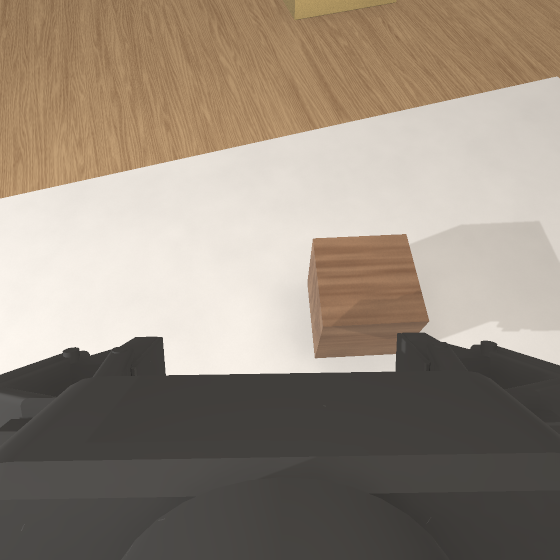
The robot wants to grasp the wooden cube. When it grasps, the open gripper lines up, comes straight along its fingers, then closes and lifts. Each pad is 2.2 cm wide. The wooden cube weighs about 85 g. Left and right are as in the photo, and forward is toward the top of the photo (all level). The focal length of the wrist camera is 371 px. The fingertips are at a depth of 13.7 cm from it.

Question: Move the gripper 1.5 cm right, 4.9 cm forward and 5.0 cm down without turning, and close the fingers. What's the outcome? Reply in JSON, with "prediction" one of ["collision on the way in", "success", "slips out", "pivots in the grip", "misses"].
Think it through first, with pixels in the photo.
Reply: Open fingertips: (231, 302) and (386, 299)
Their height above the table: 3.7 cm
Way in: a finger hits the wooden cube at (400, 322).
Answer: {"prediction": "collision on the way in"}

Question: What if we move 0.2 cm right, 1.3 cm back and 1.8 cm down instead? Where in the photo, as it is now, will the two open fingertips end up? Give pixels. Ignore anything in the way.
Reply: (178, 409) and (393, 406)

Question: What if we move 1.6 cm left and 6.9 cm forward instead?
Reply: (152, 216) and (337, 213)

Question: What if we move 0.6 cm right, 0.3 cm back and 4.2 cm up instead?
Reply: (142, 330) and (461, 325)

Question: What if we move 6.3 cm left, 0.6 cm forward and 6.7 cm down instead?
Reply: (84, 389) and (242, 386)

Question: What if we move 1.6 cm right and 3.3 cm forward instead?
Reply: (215, 285) and (421, 281)

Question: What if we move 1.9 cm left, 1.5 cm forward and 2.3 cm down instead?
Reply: (143, 345) and (334, 342)

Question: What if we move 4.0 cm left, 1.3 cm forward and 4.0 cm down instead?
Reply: (109, 361) and (286, 359)

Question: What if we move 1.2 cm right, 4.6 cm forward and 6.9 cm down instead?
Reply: (229, 320) and (373, 317)
